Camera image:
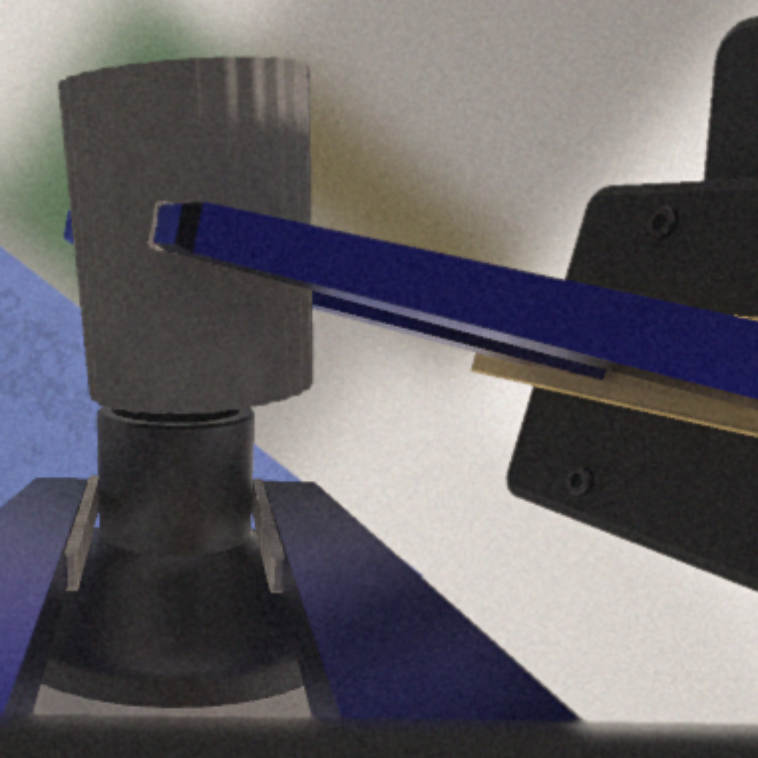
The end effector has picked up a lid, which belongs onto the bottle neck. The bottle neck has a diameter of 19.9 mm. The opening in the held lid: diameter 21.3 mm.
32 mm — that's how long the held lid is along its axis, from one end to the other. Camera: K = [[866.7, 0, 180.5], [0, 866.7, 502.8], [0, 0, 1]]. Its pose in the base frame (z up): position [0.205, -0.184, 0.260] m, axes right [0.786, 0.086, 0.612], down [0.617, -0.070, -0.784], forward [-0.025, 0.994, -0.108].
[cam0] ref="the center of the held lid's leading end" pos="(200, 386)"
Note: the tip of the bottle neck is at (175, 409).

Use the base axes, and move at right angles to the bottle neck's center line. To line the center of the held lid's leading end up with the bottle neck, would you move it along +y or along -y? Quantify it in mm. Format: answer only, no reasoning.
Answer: 9 mm +y
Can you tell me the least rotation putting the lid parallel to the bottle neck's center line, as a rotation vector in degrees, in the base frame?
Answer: [-2, 4, -1]
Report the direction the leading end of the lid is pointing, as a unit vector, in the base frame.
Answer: [0.62, 0.27, -0.73]
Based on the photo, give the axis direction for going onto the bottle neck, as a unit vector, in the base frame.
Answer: [0.58, 0.23, -0.78]
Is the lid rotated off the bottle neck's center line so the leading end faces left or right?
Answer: Right
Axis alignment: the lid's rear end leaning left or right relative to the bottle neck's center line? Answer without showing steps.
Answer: Left
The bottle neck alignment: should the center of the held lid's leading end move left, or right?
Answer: Left
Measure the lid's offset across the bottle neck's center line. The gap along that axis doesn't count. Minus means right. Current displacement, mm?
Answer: -3 mm
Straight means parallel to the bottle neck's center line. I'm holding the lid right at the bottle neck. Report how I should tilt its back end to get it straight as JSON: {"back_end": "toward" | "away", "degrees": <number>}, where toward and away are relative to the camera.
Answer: {"back_end": "away", "degrees": 2}
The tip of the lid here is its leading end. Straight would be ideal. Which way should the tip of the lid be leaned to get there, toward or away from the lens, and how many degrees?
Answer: Toward the lens, 2°
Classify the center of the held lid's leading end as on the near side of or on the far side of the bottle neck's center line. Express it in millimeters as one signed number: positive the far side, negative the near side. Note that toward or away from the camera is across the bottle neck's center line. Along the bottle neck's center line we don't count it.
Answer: -10
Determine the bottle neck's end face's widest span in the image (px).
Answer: 158
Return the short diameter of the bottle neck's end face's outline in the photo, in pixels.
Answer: 32
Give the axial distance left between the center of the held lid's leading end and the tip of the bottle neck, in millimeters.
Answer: 5
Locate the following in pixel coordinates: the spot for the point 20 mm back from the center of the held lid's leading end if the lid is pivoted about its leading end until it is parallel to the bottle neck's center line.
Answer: (203, 199)
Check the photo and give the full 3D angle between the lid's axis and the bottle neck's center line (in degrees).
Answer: 5
